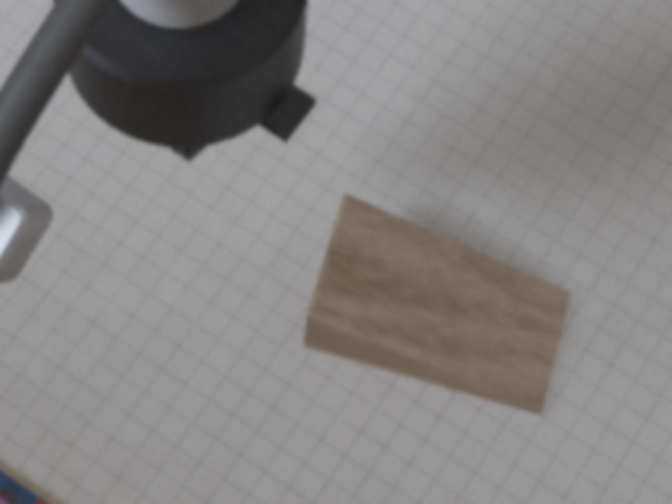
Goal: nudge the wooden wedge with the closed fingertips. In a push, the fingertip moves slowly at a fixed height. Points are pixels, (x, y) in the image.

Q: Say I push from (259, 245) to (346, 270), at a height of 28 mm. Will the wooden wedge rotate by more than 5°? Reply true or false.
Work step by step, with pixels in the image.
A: In the image, it goes mostly right.
The center of mass is at (406, 300). Projected to the push's height, it's at (409, 288).
The push's line passes through the center of mass.
Pushing right, through the center of mass, slides it with almost no turn.
Answer: false
